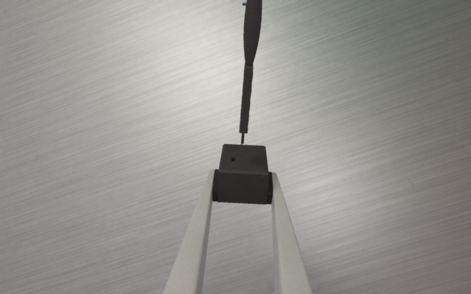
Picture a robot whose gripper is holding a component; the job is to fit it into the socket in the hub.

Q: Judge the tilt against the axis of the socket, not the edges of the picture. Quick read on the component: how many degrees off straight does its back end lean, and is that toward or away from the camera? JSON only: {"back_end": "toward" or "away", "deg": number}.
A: {"back_end": "toward", "deg": 4}
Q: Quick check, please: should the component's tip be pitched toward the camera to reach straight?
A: Yes
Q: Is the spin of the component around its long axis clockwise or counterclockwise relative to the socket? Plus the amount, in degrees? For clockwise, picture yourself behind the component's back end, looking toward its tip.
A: Can't tell exactly from this view: somewhere between 26 degrees clockwise and 19 degrees counterclockwise. I'd look again from closer, or from another side.
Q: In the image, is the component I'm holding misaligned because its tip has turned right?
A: No
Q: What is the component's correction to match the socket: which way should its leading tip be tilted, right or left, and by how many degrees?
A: Right, 2 degrees
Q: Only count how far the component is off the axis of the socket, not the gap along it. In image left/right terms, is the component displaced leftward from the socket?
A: No
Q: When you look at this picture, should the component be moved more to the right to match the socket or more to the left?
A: left
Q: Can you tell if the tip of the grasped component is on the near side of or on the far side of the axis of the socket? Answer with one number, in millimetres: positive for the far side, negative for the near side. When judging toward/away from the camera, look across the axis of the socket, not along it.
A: -0.3
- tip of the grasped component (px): (242, 142)
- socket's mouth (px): (233, 159)
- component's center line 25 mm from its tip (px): (246, 89)
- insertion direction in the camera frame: [-0.04, 0.92, 0.38]
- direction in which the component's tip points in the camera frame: [-0.07, 0.89, 0.45]
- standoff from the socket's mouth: 8.8 mm
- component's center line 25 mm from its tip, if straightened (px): (245, 88)
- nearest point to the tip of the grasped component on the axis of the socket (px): (234, 141)
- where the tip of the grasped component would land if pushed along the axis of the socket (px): (241, 159)
